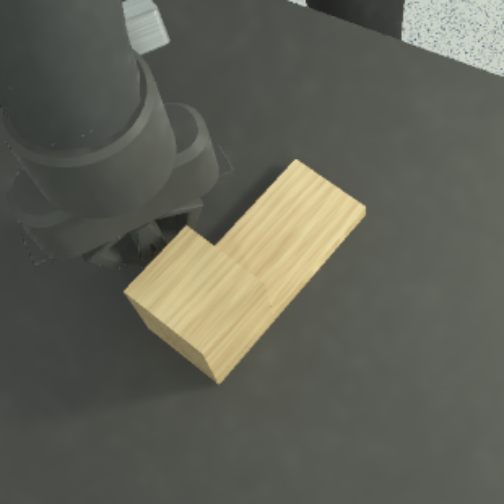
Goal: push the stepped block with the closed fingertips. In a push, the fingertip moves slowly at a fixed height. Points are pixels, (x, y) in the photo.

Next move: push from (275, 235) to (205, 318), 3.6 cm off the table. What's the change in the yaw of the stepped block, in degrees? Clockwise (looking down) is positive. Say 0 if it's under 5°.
23
